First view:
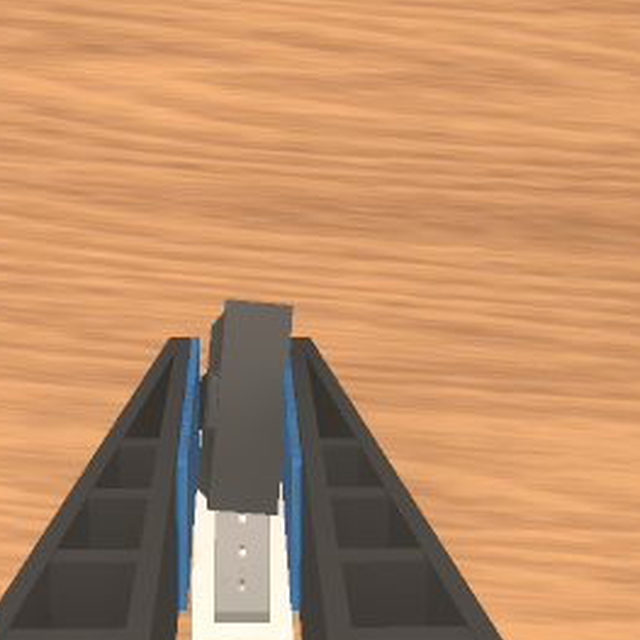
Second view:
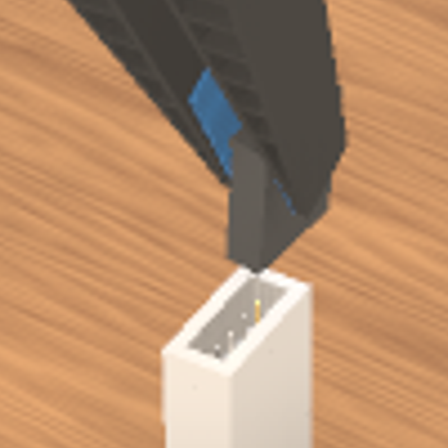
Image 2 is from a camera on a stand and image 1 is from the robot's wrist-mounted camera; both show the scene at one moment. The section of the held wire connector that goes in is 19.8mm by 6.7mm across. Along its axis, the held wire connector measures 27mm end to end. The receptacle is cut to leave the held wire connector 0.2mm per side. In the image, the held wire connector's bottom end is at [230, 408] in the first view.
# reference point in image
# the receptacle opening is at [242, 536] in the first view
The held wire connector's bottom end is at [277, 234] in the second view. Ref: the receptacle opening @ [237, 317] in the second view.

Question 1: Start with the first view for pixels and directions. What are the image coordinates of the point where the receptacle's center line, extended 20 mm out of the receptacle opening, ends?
[243, 546]
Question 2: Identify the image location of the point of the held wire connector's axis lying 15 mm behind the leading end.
[241, 406]
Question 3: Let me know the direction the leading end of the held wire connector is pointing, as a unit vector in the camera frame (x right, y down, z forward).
[-0.11, 0.26, 0.96]
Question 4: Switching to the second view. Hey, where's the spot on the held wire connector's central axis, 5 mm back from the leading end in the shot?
[279, 212]
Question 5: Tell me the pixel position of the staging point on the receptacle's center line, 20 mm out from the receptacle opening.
[235, 220]
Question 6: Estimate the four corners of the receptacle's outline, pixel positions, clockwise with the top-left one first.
[250, 275], [288, 289], [223, 361], [185, 346]
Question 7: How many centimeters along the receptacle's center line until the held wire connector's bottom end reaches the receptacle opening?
0.55 cm
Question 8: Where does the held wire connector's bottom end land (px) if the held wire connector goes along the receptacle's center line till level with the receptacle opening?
[277, 260]
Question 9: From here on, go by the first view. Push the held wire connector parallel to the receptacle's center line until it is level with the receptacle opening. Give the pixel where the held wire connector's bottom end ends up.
[230, 410]
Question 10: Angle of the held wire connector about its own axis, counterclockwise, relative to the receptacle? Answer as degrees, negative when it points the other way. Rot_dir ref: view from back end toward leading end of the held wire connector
-5
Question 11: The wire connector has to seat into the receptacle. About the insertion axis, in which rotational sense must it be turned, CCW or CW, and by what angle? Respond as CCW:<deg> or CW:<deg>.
CCW:5
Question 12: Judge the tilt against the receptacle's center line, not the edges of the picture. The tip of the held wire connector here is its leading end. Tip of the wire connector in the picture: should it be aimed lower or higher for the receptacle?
lower
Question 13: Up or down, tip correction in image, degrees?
Down 2°
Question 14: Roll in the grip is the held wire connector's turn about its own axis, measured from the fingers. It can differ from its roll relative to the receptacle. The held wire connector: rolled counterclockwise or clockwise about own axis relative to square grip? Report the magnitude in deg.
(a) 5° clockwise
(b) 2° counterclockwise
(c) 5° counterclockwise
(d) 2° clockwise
a
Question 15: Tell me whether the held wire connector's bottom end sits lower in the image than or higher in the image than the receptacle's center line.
Higher
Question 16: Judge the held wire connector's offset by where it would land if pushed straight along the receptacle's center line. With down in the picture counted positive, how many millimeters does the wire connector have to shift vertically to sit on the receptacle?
15.5 mm
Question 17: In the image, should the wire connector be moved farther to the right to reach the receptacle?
Yes
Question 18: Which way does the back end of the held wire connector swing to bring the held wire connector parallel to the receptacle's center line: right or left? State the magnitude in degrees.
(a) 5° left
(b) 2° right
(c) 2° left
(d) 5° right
a
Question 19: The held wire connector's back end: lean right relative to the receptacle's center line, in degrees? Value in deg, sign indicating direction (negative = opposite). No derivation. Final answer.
5
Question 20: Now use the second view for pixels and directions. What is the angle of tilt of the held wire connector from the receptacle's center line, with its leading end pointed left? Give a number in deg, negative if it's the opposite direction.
4
